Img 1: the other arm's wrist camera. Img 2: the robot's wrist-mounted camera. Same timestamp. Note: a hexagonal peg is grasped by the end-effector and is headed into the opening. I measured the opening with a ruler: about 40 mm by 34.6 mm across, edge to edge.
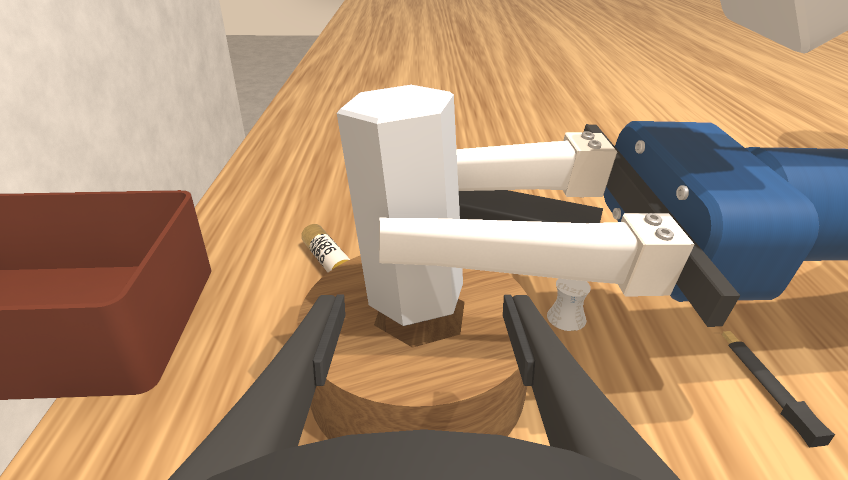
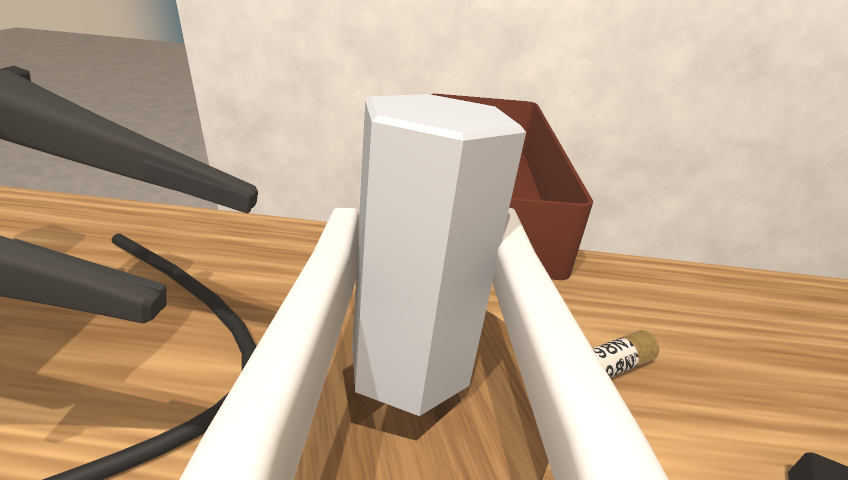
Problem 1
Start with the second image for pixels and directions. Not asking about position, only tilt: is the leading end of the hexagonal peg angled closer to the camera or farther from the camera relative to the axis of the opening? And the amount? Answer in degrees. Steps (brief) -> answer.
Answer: Leading end at (408, 367)
50 mm back along its center line: (427, 226)
If it were straight, that would be at (418, 233)
The difference has a component of 8.2 px farther from the camera
At about 2.02 px/mm, that's 8.2 / 2.02 = 4.1 mm
Its back end leans asin(4.1 / 50) = 5° that way, so its leading end points closer to the camera
Answer: 5 degrees closer
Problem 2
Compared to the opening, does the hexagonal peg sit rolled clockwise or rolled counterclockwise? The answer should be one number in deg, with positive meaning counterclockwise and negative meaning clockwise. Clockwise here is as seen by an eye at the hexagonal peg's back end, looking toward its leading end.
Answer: -6
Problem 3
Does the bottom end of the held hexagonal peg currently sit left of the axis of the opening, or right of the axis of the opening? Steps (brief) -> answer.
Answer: Leading end at (408, 367), opening at (400, 385)
Gap along the axis ≈ 7.1 mm
Pushed straight in, it lands at (407, 382)
Its miss has a component of 6.7 px right
Scale that way ≈ 3.09 px/mm
Offset = 6.7 / 3.09 = 2.2 mm
Answer: Right
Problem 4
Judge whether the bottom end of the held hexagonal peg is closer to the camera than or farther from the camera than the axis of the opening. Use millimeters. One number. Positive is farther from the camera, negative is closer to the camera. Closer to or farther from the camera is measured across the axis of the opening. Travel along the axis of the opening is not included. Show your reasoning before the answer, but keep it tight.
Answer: The second image: leading end at (408, 367), opening at (400, 385)
The first image: leading end at (417, 296), opening at (420, 313)
Let g be the gap along the axis, d the offset away from the second image's camera, and s the offset to the right in the second image
s ≈ 2.2 mm
In the second image it looks 5.5 mm out along the axis: 0.63 g + 0.78 d - 0.01 s = 5.5
In the first image it looks -1.5 mm across the axis (right is positive): -1.0 d - 0.08 s = -1.5
Solving: g = 7.1 mm, d = 1.3 mm
Answer: 1.3
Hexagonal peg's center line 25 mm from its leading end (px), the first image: (411, 244)
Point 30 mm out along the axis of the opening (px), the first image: (420, 252)
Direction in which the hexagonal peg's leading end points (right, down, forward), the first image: [0.08, 0.85, 0.51]
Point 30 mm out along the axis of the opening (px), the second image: (404, 315)
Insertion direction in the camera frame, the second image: [-0.07, 0.84, 0.54]
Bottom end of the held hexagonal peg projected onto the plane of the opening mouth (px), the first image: (417, 309)
